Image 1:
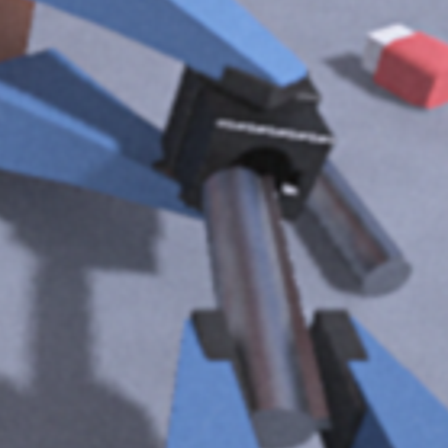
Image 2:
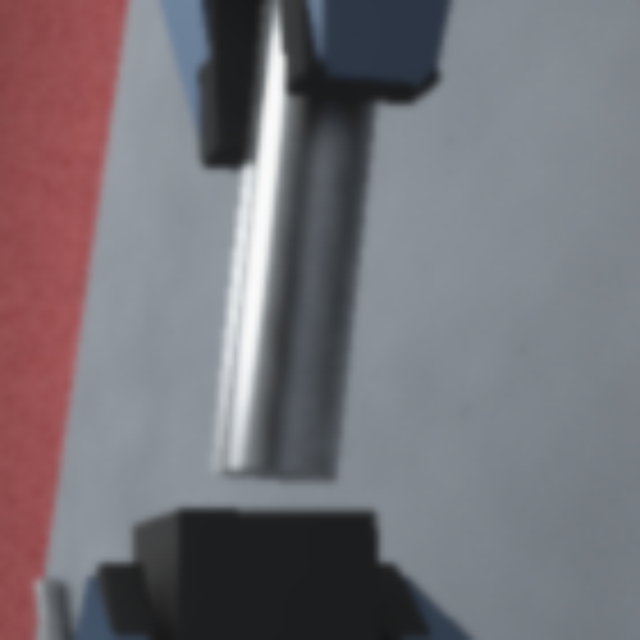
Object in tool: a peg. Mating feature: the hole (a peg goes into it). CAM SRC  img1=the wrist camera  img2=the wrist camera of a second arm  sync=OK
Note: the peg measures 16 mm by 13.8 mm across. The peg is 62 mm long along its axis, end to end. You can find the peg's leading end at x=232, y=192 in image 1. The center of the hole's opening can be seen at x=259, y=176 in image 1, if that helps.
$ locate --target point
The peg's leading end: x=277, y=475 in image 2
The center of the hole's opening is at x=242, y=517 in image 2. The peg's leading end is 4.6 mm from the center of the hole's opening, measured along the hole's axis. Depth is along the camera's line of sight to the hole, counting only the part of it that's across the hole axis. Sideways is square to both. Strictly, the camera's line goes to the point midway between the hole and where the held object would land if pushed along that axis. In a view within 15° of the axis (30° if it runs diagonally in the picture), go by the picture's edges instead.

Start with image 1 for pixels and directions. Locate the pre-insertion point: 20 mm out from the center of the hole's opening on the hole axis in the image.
x=281, y=228
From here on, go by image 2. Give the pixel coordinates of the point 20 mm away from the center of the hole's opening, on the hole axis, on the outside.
x=239, y=364
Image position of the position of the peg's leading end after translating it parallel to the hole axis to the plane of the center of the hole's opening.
x=278, y=513
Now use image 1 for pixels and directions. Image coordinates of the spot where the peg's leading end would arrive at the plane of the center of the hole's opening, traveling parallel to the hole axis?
x=227, y=181
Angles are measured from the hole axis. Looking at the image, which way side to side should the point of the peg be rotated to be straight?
Left
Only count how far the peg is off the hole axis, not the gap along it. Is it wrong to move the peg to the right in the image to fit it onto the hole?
No
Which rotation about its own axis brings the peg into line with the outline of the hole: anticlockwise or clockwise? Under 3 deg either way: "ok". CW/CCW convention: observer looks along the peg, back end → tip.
Clockwise
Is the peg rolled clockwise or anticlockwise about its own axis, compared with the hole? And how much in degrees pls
33.5 deg anticlockwise
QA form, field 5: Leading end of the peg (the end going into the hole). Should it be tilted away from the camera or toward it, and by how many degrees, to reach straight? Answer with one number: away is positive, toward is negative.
3.7°
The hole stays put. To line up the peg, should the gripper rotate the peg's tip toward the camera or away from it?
Rotate the tip 3.7° away from the camera.
